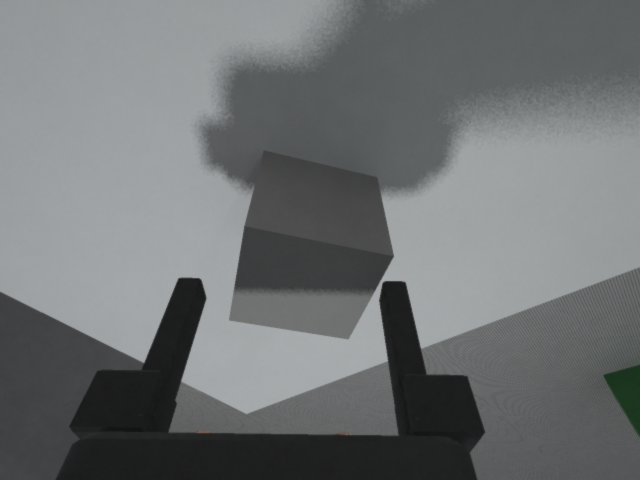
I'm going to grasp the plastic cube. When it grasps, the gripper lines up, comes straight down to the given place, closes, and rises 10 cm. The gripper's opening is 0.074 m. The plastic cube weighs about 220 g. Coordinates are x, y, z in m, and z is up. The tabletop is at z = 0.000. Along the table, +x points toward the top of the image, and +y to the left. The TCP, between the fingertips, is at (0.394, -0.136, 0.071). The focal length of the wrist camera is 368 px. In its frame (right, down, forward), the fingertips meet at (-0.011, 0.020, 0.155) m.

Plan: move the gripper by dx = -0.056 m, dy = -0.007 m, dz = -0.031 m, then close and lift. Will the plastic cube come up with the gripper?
No.

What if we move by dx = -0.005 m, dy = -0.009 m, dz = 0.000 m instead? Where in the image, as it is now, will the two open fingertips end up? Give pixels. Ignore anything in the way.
(228, 295) and (400, 298)

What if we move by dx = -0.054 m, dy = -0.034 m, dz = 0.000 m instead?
(291, 356) and (434, 358)
